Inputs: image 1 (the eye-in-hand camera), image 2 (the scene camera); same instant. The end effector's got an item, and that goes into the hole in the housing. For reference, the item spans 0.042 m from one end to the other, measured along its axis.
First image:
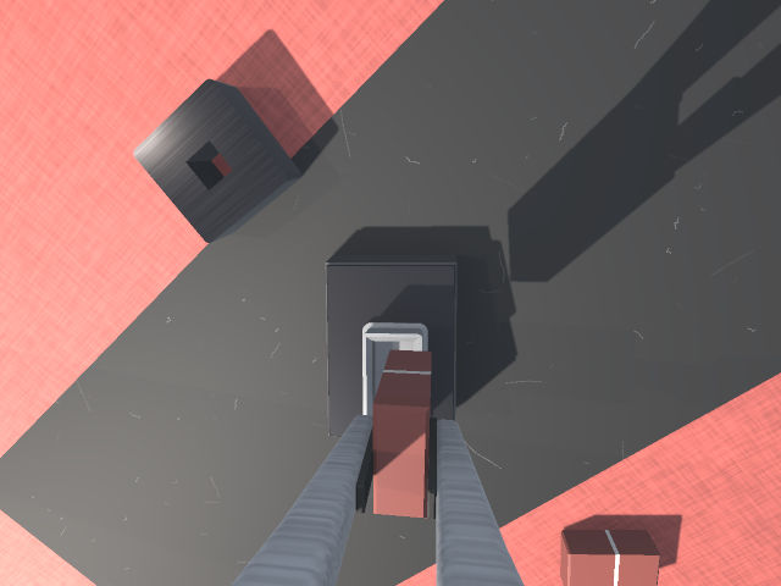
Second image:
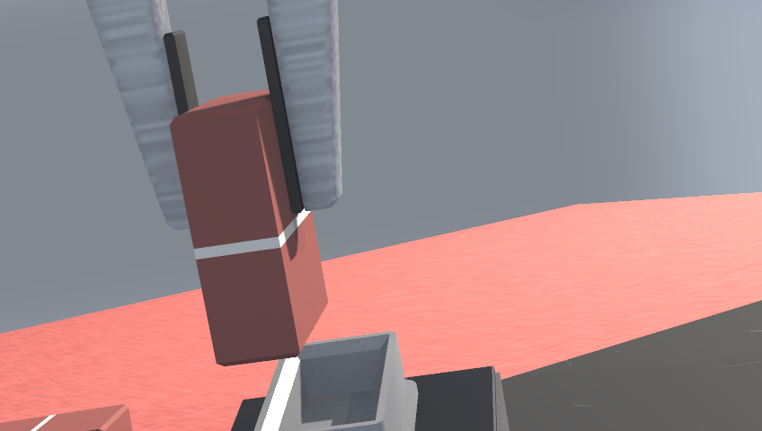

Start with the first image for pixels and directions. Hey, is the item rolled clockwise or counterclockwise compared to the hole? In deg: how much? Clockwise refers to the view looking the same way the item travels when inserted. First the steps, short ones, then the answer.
Across its leading end, its midline runs from (392, 391) to (427, 393)
Matched to the hole, that would run from (392, 391) to (427, 392)
So it's rolled about 1° clockwise
So: Clockwise, 1 deg
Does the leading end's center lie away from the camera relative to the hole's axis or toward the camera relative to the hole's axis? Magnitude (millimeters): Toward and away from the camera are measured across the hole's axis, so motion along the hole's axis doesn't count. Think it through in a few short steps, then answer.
The first image: leading end at (410, 392), hole at (392, 385)
The second image: leading end at (276, 336), hole at (329, 381)
Let g be the gap along the axis, d the offset away from the first image's camera, and s the offset to the right in the first image
s ≈ 6.9 mm
In the first image it looks 0.3 mm out along the axis: 0.32 g + 0.94 d - 0.06 s = 0.3
In the second image it looks 9.7 mm out along the axis: 0.92 g + 0.36 d + 0.16 s = 9.7
Solving: g = 10.4 mm, d = -2.8 mm
So: Toward, 2.8 mm
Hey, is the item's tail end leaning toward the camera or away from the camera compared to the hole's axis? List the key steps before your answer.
Leading end at (410, 392)
30 mm back along its center line: (403, 438)
If it were straight, that would be at (404, 427)
The difference has a component of 11.0 px away from the camera
At about 3.38 px/mm, that's 11.0 / 3.38 = 3.3 mm
Its tail end leans asin(3.3 / 30) = 6° that way, so its leading end points toward the camera
So: Away
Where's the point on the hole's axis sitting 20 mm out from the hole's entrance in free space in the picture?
(386, 404)
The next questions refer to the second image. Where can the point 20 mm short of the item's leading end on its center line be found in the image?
(256, 227)
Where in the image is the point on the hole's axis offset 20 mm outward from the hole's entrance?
(307, 277)
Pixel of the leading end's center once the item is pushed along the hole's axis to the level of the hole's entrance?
(288, 389)
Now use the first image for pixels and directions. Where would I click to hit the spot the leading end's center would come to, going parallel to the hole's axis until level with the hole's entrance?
(411, 383)
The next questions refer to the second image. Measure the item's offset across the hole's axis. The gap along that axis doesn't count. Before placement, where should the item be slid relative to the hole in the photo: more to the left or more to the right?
It should be slid more to the right.
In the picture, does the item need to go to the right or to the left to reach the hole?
It needs to go to the right.
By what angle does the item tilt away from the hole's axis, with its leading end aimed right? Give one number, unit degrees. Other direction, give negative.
-2
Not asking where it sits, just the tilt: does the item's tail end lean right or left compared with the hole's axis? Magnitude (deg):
Right, 2 deg
